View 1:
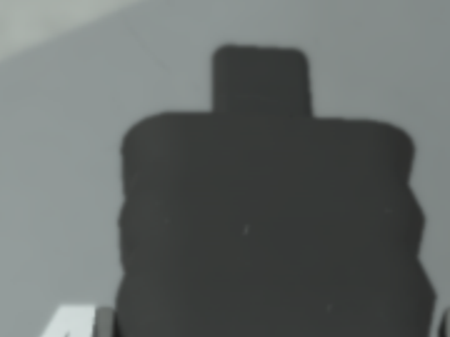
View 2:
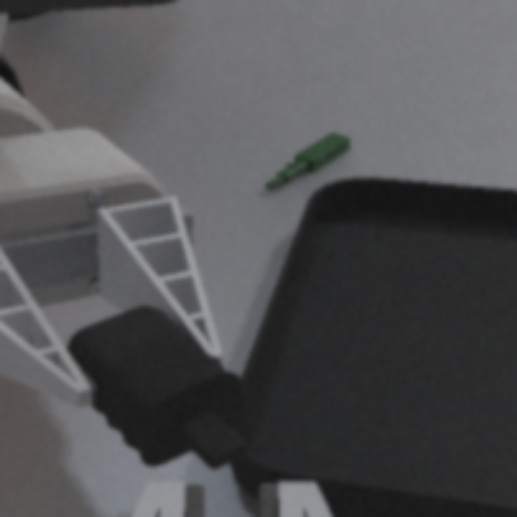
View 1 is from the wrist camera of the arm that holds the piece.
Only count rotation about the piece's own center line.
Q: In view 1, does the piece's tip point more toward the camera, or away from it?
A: Away
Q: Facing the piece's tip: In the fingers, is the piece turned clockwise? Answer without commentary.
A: No
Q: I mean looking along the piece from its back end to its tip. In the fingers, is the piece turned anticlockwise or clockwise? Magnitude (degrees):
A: 7.5° clockwise
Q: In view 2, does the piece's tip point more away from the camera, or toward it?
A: Toward
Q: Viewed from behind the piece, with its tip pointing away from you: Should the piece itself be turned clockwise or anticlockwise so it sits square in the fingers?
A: Anticlockwise
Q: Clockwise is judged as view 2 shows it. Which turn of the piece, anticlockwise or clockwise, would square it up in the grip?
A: Clockwise
